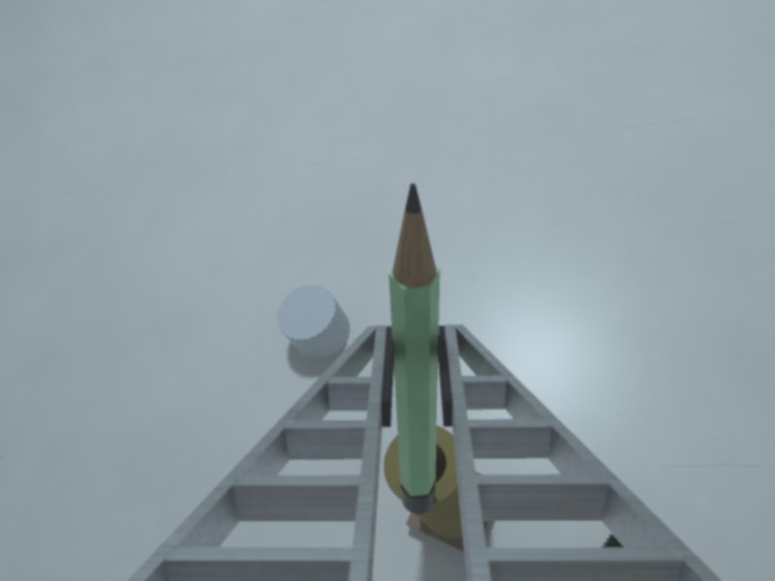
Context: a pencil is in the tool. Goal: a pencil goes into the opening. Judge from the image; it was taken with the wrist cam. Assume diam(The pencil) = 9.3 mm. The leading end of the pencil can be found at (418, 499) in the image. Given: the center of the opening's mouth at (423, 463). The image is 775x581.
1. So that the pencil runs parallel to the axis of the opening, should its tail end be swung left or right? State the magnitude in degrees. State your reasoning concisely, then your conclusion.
Leading end at (418, 499)
50 mm back along its center line: (416, 396)
If it were straight, that would be at (365, 445)
The difference has a component of 48.1 px right
At about 4.47 px/mm, that's 48.1 / 4.47 = 10.8 mm
Its tail end leans asin(10.8 / 50) = 12° that way, so its leading end points left
Answer: left, 12°
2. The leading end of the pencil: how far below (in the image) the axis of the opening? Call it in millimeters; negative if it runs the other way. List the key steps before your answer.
Leading end at (418, 499), opening at (423, 463)
Gap along the axis ≈ 1.3 mm
Pushed straight in, it lands at (419, 500)
Its miss has a component of 36.9 px down in the image
Scale that way ≈ 3.58 px/mm
Offset = 36.9 / 3.58 = 10.3 mm
Answer: 10.3
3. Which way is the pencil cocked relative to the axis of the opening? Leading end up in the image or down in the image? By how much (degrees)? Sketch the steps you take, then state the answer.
Leading end at (418, 499)
50 mm back along its center line: (416, 396)
If it were straight, that would be at (365, 445)
The difference has a component of 48.1 px up in the image
At about 4.42 px/mm, that's 48.1 / 4.42 = 10.9 mm
Its tail end leans asin(10.9 / 50) = 13° that way, so its leading end points down in the image
Answer: down, 13°
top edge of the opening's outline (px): (422, 440)
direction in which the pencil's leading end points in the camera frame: [0.04, 0.69, 0.72]
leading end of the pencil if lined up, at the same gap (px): (422, 462)
